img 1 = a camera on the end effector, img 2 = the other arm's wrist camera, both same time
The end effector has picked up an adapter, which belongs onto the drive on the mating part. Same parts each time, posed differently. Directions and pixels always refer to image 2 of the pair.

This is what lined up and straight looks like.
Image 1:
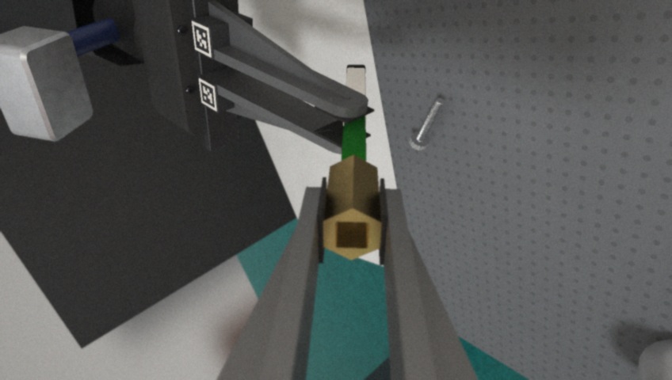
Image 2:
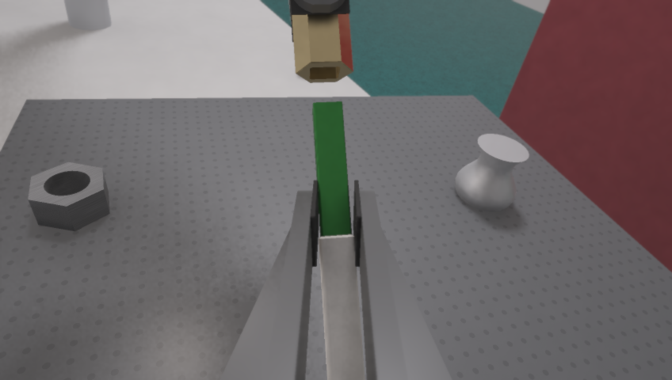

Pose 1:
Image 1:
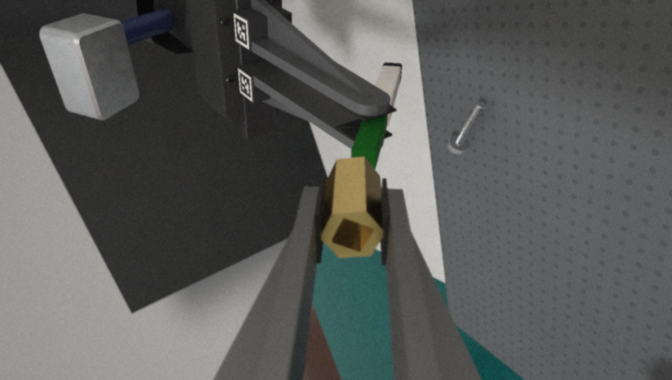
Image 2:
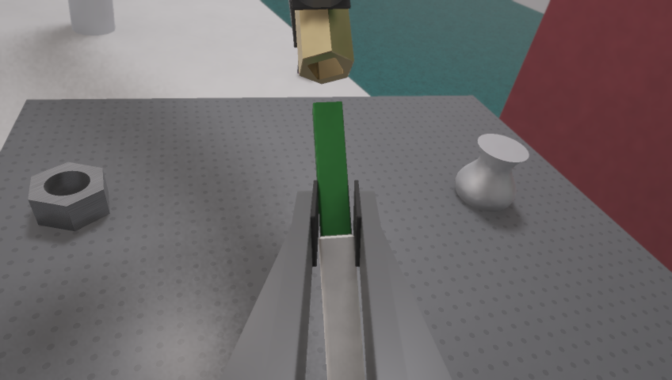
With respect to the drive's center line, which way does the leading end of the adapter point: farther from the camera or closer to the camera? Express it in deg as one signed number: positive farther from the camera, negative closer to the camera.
-10
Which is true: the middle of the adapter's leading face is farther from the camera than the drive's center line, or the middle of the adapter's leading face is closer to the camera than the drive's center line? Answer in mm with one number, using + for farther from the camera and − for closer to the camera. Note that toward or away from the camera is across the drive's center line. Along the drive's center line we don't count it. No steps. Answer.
-1.6
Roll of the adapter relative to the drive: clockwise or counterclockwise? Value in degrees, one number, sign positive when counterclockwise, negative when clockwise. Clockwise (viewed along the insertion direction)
-23

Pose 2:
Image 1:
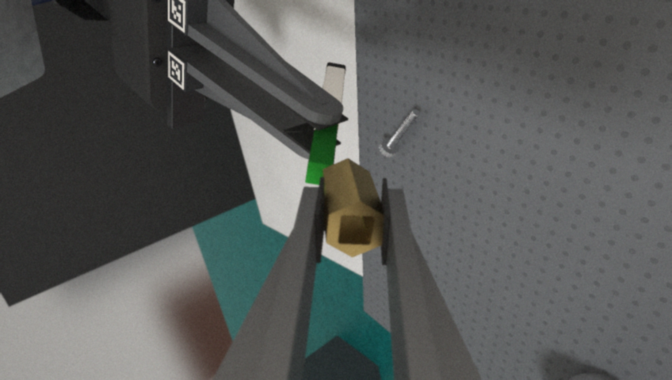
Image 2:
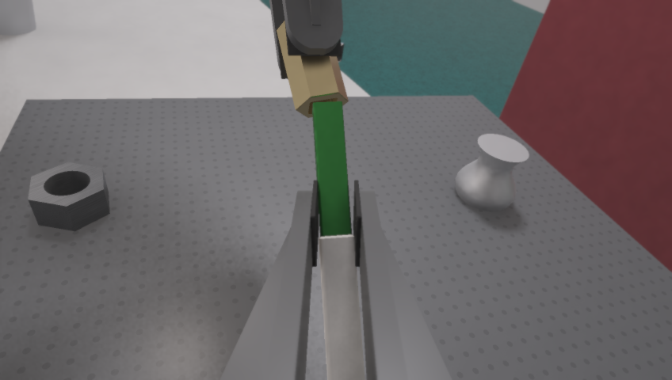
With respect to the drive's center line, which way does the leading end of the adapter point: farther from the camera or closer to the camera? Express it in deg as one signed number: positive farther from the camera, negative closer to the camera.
-6
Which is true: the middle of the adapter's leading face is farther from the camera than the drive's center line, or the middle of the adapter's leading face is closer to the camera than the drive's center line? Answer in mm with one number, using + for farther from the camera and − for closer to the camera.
9.5
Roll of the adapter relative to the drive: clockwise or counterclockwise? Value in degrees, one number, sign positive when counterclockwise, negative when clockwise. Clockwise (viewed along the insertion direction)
4

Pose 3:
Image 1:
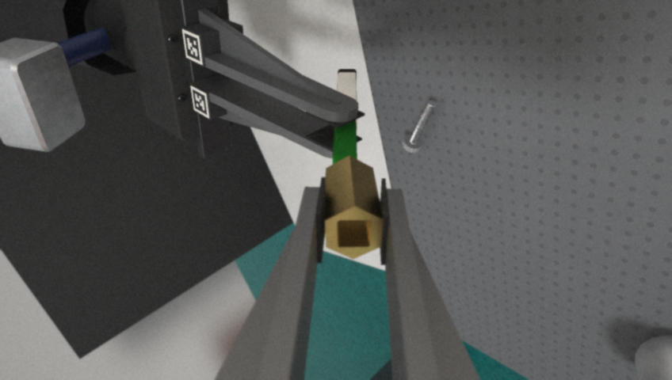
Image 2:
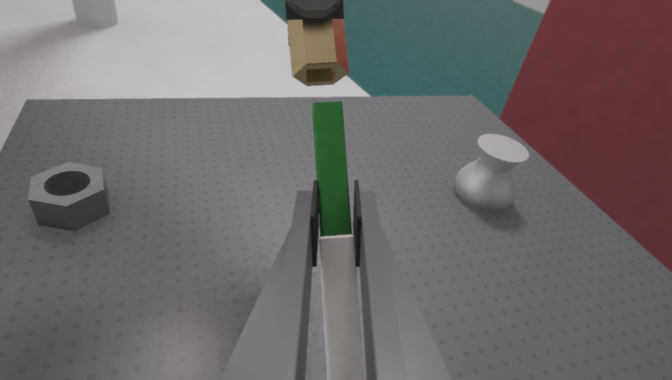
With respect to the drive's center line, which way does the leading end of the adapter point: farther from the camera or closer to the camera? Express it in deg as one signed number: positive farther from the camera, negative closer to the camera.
-3
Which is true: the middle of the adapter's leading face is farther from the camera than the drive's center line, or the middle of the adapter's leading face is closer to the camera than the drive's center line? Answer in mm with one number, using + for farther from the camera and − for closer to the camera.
1.6
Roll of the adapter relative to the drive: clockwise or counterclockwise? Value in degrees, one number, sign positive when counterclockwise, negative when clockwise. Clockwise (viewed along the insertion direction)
-1

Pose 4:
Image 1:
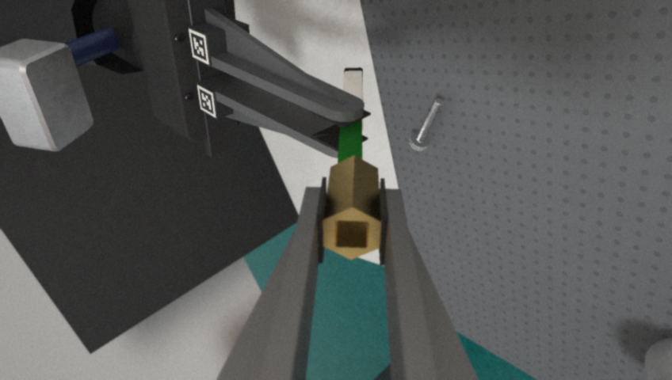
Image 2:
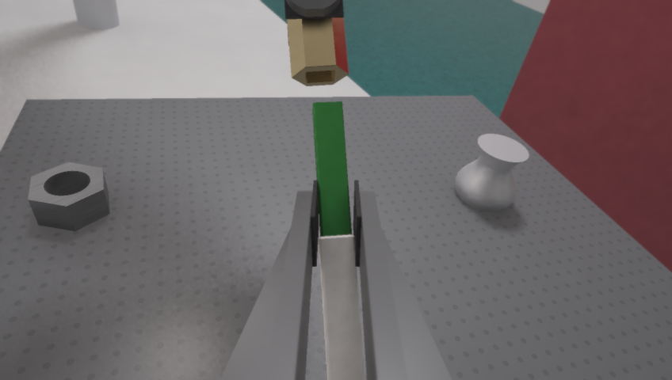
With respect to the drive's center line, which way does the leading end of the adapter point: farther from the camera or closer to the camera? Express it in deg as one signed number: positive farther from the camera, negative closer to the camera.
1
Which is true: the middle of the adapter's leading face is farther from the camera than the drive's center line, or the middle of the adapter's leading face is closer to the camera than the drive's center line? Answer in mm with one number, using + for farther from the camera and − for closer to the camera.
1.5
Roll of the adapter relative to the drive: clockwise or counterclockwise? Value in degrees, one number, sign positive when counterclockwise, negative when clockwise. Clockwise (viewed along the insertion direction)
-1
